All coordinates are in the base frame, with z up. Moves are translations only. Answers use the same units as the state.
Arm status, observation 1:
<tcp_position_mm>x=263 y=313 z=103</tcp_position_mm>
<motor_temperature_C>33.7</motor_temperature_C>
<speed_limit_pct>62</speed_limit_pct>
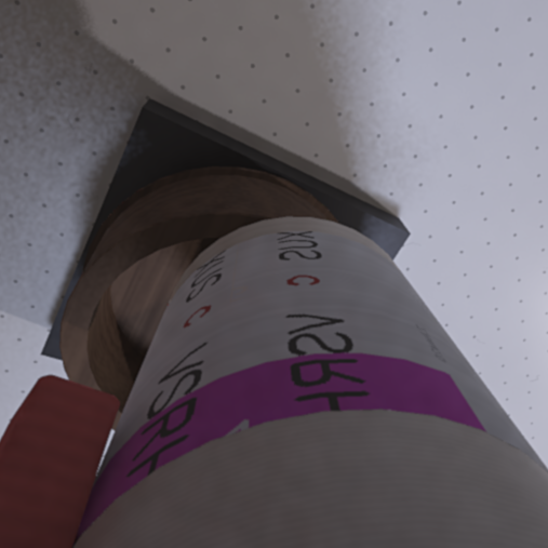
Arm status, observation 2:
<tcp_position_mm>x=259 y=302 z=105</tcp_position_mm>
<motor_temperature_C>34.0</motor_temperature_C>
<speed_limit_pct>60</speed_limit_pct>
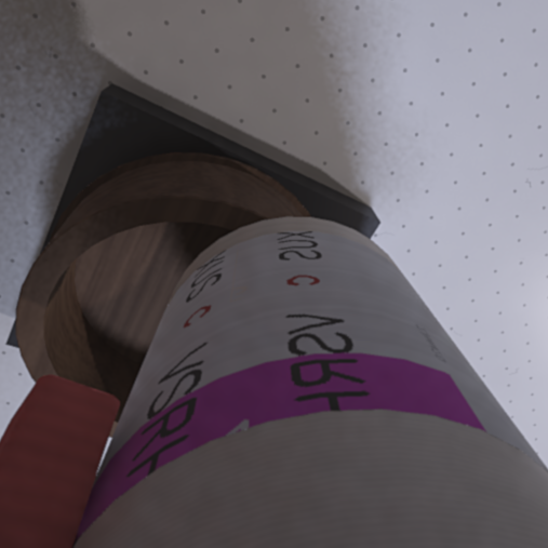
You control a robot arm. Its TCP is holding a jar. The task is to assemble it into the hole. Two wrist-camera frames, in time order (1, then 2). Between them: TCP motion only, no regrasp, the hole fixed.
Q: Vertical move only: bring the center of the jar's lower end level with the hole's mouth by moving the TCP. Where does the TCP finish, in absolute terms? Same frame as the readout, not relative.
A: x=259 y=302 z=94
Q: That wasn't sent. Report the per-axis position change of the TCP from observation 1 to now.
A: x=-4 y=-11 z=2
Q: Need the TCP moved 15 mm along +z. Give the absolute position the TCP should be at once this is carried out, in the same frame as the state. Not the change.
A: x=259 y=302 z=120
